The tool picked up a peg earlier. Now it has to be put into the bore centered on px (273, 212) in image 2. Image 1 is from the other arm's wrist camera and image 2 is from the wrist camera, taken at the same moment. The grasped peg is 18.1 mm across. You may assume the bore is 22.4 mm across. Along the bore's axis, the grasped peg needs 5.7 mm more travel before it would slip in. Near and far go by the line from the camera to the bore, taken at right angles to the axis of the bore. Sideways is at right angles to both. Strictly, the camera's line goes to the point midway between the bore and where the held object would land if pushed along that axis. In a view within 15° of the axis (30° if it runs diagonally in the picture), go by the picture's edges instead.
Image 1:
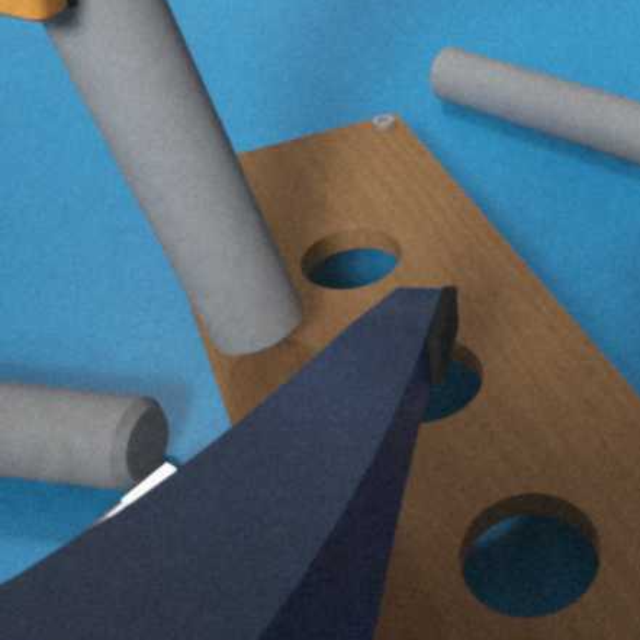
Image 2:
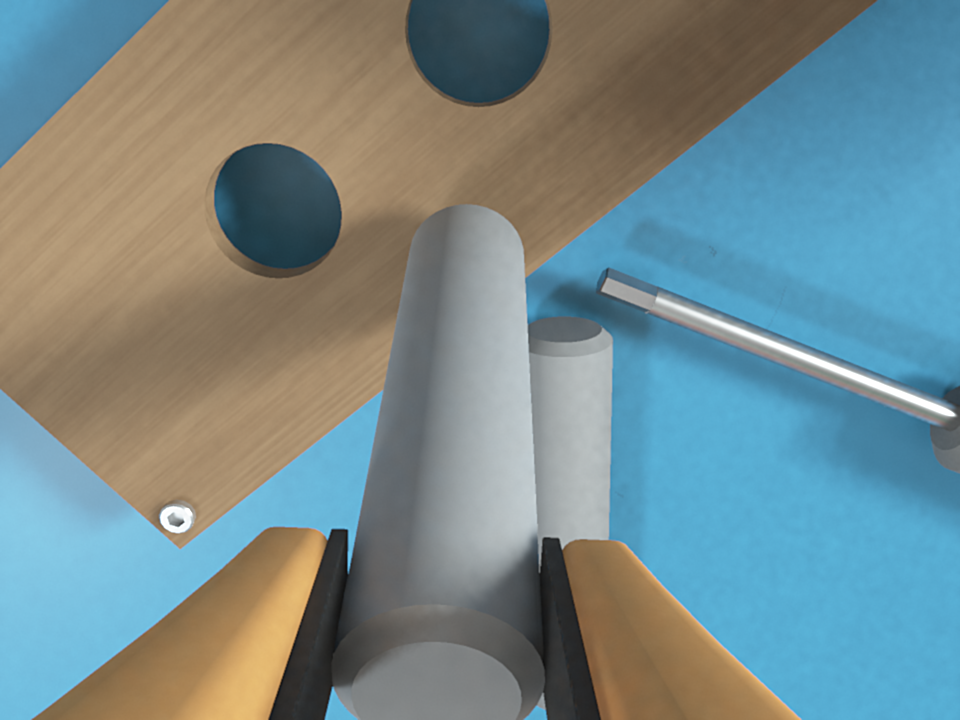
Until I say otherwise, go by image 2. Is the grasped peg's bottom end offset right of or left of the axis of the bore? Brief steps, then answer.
Leading end at (467, 252), bore at (273, 212)
Gap along the axis ≈ 5.7 mm
Pushed straight in, it lands at (467, 243)
Its miss has a component of 189.5 px right
Scale that way ≈ 6.17 px/mm
Offset = 189.5 / 6.17 = 30.7 mm
Final answer: right
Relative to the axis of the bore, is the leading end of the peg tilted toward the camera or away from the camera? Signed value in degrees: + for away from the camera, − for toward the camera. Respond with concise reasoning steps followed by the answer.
Leading end at (467, 252)
50 mm back along its center line: (453, 444)
If it were straight, that would be at (462, 372)
The difference has a component of 71.9 px away from the camera
At about 8.28 px/mm, that's 71.9 / 8.28 = 8.7 mm
Its tail end leans asin(8.7 / 50) = 10° that way, so its leading end points toward the camera
Final answer: -10
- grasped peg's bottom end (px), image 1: (262, 330)
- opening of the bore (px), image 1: (351, 257)
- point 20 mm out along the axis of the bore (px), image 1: (336, 183)
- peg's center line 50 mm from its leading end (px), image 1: (149, 99)
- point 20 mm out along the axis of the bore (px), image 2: (244, 243)
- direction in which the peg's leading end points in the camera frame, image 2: [0.02, -0.54, 0.84]
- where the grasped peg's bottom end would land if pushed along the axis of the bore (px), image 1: (268, 352)
